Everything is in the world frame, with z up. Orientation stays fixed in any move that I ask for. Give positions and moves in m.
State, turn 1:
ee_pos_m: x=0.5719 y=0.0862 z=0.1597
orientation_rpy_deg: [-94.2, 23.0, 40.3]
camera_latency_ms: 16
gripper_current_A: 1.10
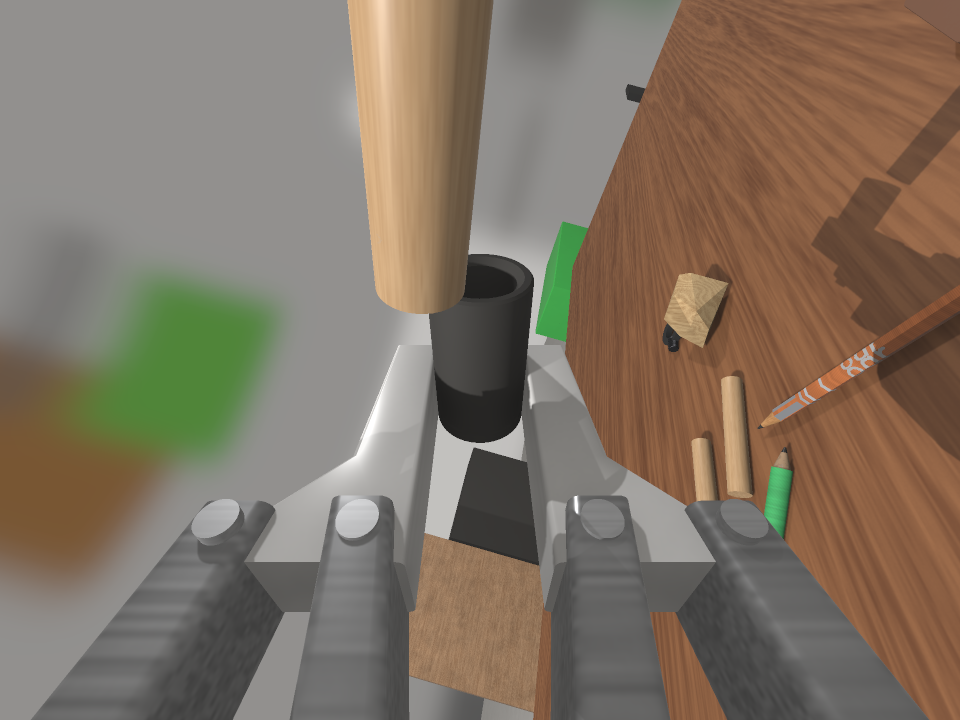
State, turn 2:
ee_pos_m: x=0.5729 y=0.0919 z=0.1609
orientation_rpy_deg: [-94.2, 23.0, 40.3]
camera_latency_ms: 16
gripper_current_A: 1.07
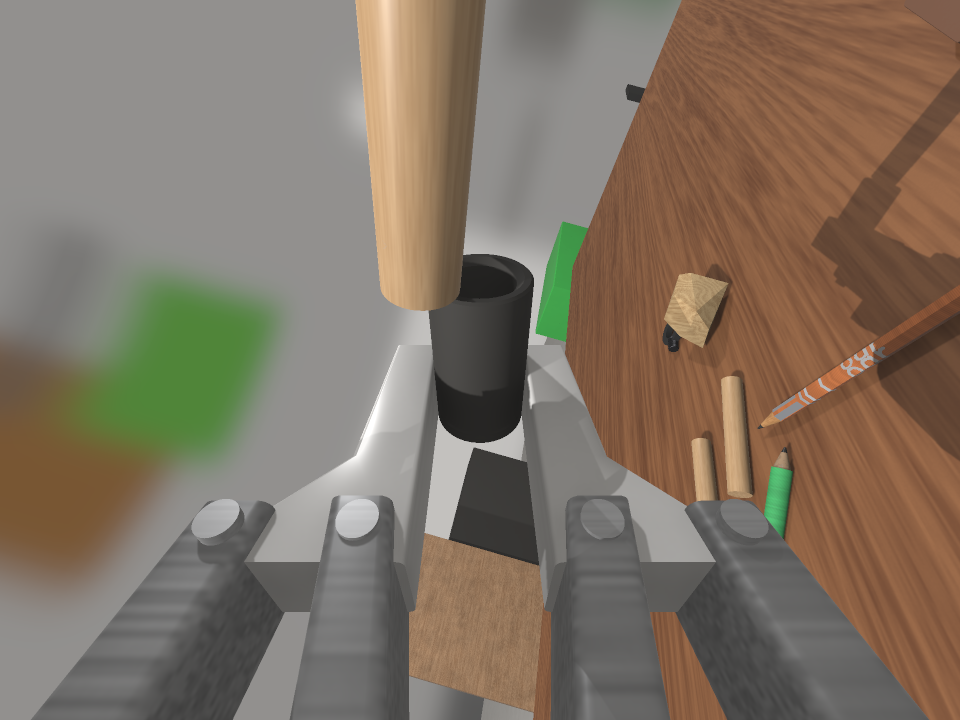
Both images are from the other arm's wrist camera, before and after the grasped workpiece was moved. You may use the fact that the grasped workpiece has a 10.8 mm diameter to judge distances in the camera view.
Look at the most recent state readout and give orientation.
[-94.2, 23.0, 40.3]

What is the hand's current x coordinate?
0.5729 m
